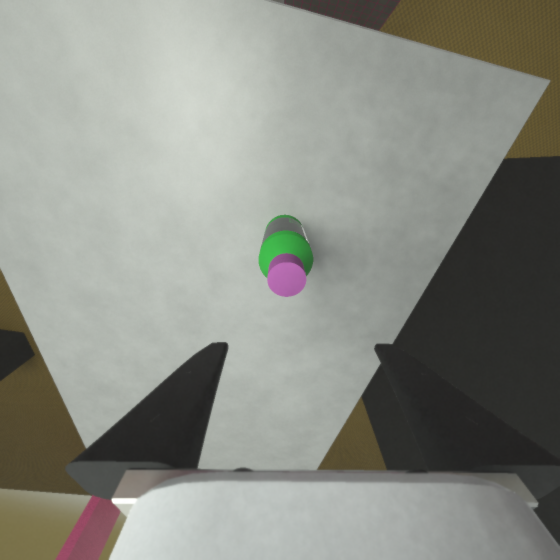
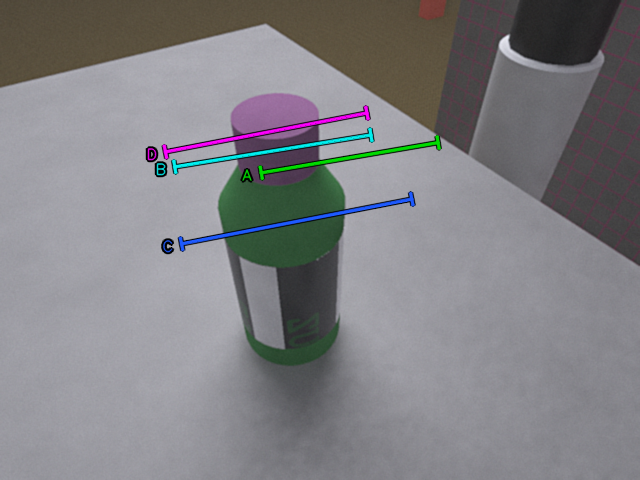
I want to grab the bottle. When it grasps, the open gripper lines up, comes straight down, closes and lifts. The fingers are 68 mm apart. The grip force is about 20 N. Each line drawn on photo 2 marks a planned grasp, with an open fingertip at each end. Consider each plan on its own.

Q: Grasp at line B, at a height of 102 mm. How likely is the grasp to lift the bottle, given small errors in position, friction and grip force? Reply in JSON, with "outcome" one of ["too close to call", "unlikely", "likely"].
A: {"outcome": "likely"}

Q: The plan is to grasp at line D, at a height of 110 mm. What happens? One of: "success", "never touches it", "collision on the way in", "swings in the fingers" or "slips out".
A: success
